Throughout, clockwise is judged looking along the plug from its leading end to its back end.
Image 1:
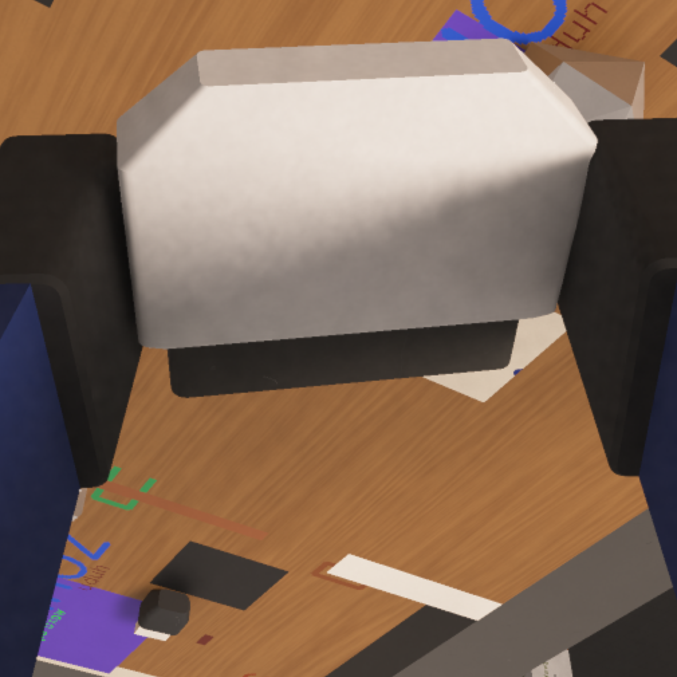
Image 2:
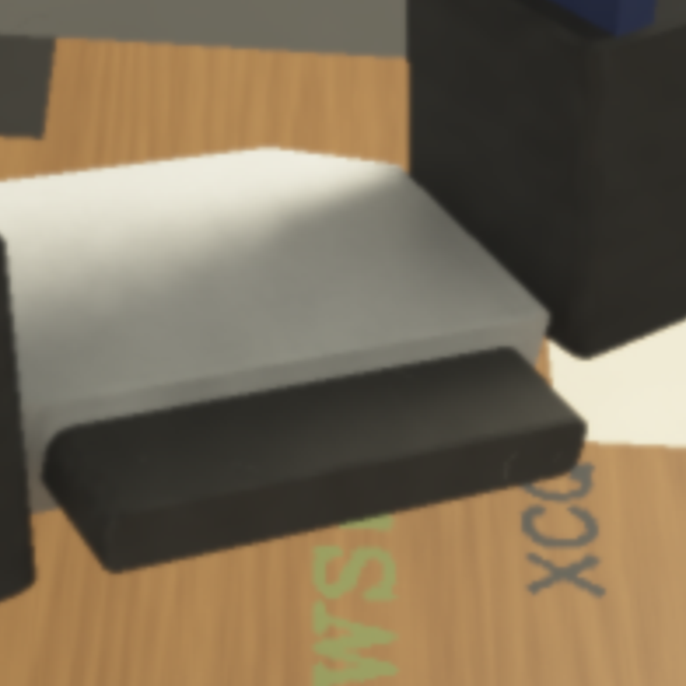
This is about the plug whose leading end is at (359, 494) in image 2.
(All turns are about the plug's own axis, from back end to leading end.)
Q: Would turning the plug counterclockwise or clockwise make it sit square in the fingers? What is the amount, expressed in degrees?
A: 9° counterclockwise
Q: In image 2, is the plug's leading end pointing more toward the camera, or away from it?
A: toward
